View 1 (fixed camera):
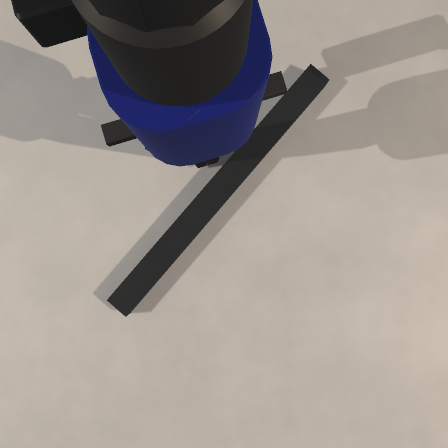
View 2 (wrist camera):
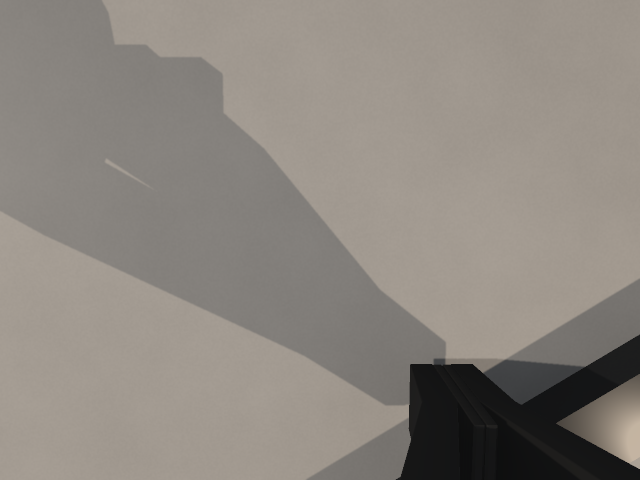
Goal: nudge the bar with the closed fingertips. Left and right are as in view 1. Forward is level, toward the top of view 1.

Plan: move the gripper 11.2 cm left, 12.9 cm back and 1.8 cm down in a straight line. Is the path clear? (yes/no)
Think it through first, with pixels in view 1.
Path of the gripper's tip: (204, 154) to (75, 307)
Height above the table: 0.6 cm to -1.1 cm
After 6.0 cm, a finger hits the table at (158, 198).
Answer: no
